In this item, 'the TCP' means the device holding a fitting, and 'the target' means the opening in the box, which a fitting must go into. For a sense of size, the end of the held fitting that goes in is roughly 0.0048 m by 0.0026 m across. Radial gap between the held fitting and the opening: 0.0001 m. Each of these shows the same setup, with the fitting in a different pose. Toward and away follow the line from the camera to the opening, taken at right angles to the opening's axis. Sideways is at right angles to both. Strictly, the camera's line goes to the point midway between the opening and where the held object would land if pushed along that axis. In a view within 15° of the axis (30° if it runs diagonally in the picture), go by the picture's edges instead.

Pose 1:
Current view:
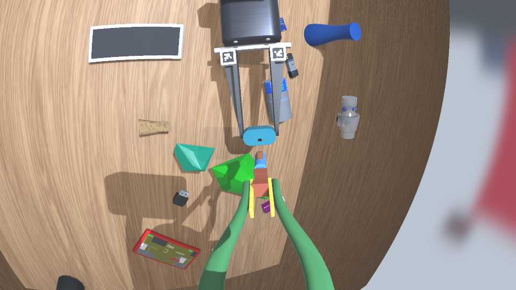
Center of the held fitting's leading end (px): (260, 152)
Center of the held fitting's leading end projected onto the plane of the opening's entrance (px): (259, 140)

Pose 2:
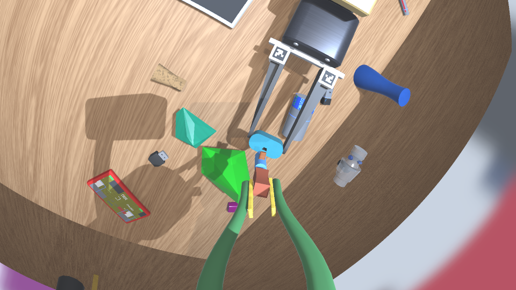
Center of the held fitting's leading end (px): (260, 152)
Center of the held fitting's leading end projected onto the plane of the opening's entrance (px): (262, 145)

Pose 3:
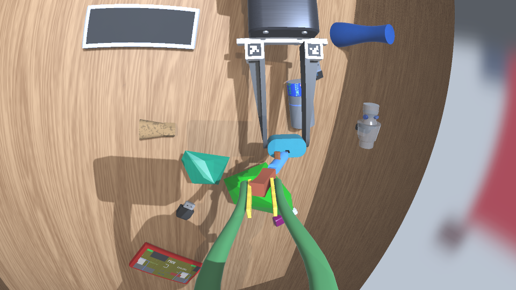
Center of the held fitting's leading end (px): (286, 152)
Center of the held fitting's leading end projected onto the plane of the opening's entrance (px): (285, 151)

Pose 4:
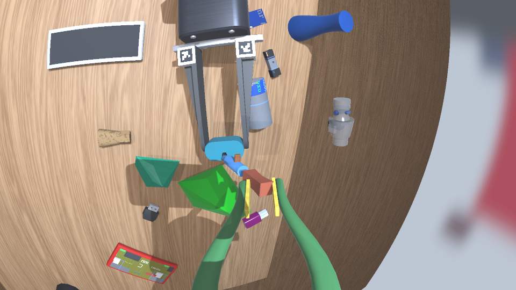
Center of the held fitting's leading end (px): (224, 156)
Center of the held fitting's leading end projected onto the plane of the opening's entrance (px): (225, 155)

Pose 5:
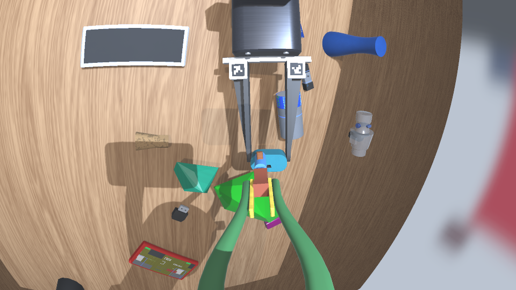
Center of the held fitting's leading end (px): (260, 152)
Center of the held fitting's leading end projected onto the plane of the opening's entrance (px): (260, 149)

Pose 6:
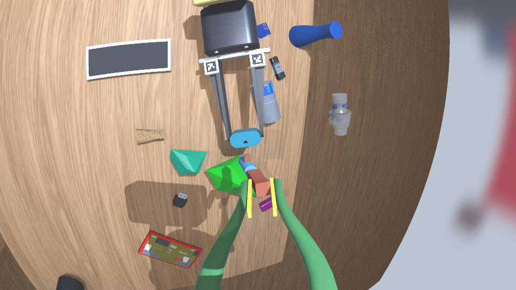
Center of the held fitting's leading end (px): (241, 156)
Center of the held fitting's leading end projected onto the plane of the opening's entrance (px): (245, 139)

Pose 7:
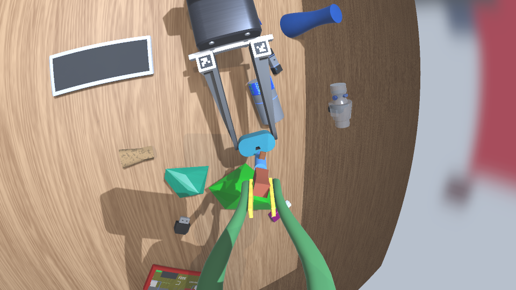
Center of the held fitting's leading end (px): (260, 152)
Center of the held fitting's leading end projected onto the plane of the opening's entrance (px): (258, 148)

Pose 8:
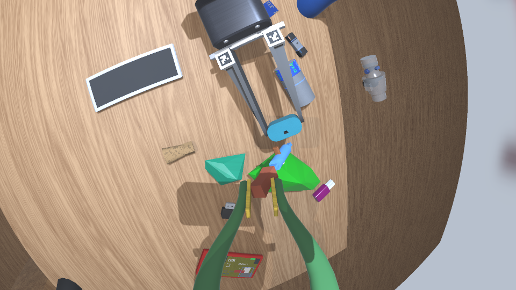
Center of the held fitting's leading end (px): (289, 143)
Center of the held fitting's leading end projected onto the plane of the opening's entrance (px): (288, 133)
